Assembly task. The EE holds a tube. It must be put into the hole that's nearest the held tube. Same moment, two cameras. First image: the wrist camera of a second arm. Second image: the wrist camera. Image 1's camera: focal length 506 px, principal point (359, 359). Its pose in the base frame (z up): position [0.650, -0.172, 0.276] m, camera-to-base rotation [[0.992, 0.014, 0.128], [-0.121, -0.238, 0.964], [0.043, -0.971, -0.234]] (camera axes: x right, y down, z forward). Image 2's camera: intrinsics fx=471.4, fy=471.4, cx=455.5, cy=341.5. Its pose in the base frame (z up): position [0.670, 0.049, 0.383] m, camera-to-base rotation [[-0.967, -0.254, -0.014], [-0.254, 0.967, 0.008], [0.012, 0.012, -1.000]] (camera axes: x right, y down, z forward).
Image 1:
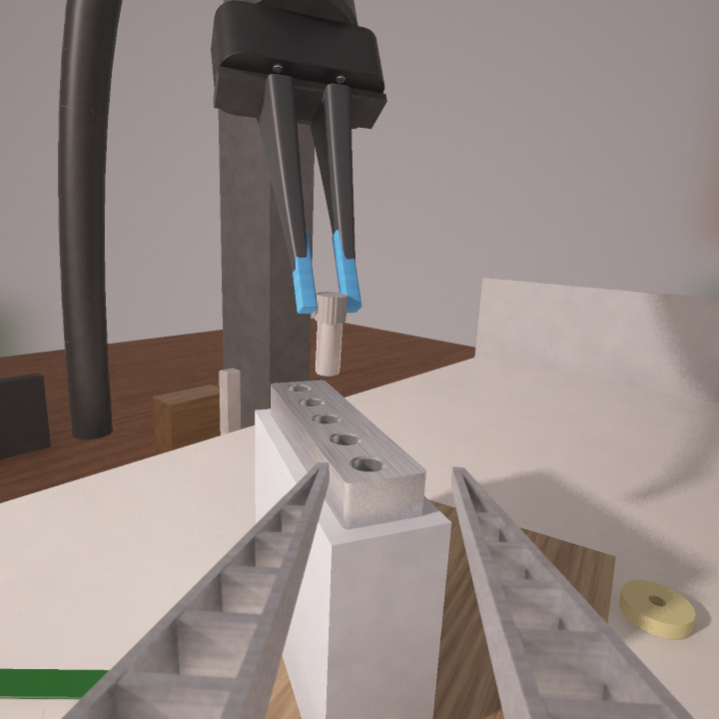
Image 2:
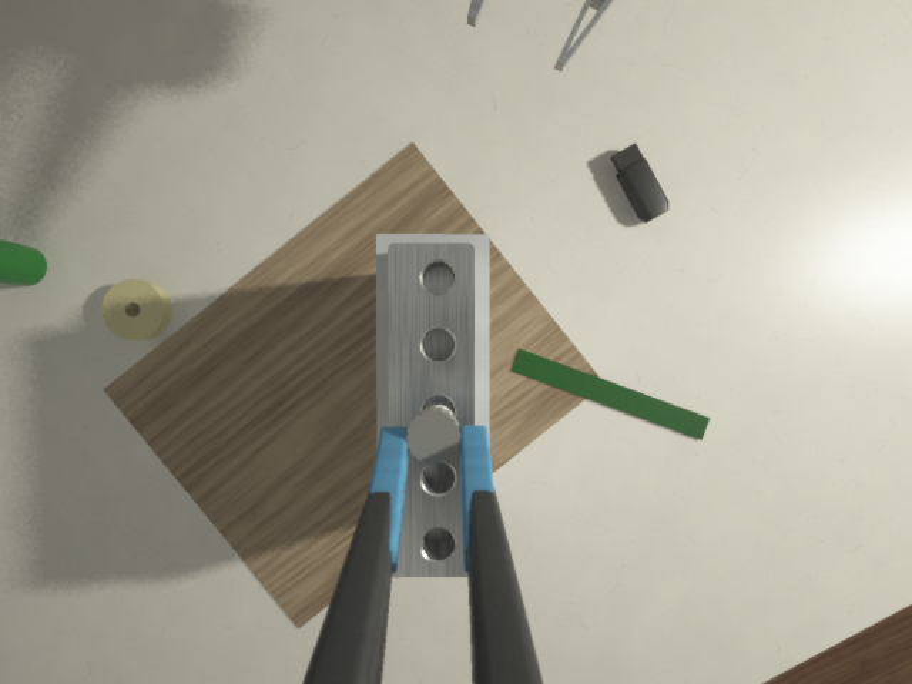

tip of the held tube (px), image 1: (327, 372)
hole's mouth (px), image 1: (326, 418)
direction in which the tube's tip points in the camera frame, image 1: [-0.07, 0.95, 0.29]
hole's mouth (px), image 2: (438, 411)
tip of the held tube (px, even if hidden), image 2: (437, 421)
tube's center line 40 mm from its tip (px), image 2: (433, 436)
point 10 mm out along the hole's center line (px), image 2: (437, 415)
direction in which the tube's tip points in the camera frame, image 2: [-0.01, 0.06, 1.00]
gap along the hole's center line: 25.4 mm
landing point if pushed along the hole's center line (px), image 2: (439, 410)
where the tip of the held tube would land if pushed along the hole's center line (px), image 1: (325, 418)

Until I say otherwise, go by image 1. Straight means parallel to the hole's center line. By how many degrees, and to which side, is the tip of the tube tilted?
2° to the left

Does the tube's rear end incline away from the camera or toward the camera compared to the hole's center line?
toward

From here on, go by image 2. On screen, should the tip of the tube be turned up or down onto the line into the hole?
up
